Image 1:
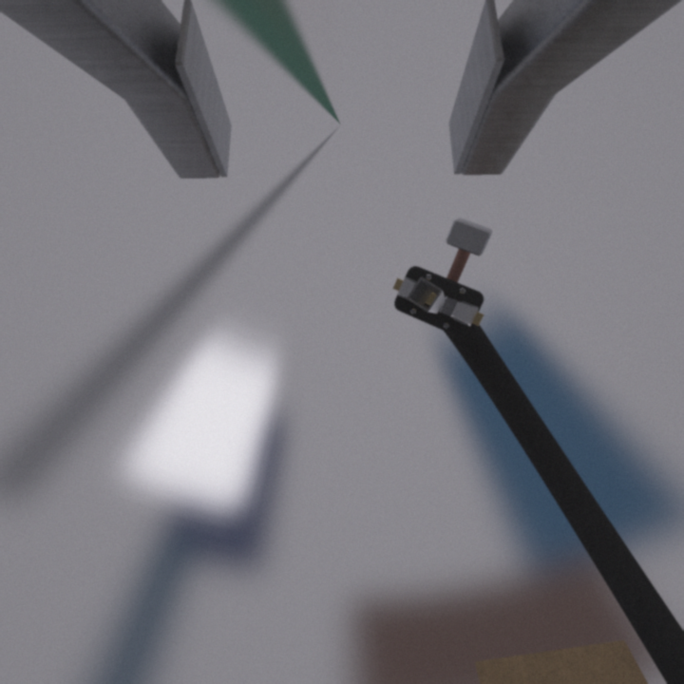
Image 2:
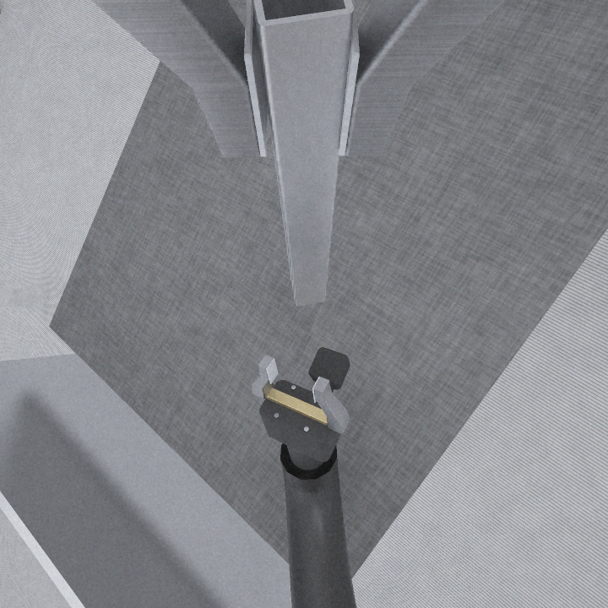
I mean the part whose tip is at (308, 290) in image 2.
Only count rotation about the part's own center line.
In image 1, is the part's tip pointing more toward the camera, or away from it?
Toward
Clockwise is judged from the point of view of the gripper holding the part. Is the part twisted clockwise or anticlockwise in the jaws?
Anticlockwise
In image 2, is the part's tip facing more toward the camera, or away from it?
Away
